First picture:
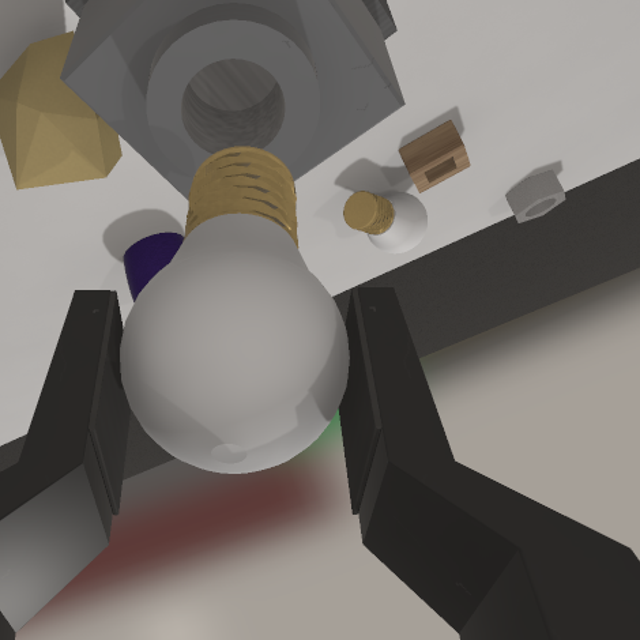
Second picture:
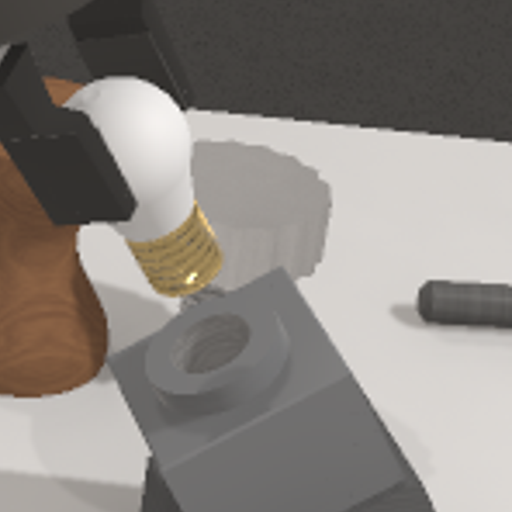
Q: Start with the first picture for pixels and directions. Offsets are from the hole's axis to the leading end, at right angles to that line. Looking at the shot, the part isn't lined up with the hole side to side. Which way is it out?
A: Right

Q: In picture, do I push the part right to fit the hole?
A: No

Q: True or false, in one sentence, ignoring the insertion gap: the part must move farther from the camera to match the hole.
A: False, it must not move farther from the camera.

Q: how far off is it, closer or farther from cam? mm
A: farther, 2.7 mm

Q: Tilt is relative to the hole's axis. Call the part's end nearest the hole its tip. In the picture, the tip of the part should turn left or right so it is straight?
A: left

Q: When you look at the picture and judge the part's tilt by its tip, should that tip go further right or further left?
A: The tip should go further left.

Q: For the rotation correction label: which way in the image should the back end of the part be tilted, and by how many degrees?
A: Right, 3°
